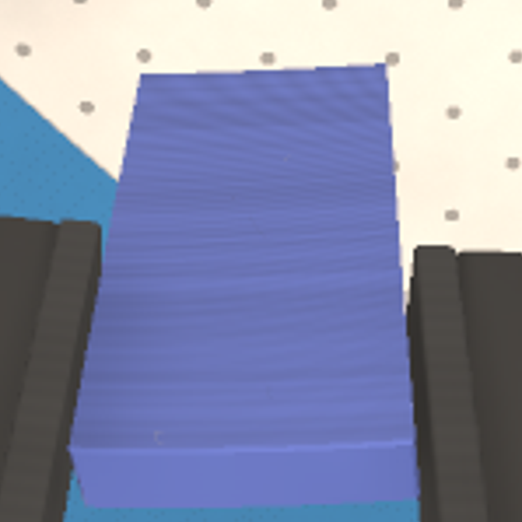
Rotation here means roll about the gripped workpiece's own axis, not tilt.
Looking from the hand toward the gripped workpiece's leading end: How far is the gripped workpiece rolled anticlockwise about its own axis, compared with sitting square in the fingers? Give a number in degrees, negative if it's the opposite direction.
8
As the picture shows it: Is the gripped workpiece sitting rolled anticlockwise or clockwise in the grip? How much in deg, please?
8 deg anticlockwise
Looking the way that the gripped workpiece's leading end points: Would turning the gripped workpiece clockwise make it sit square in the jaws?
Yes
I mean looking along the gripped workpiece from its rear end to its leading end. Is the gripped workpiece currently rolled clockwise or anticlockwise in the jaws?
Anticlockwise
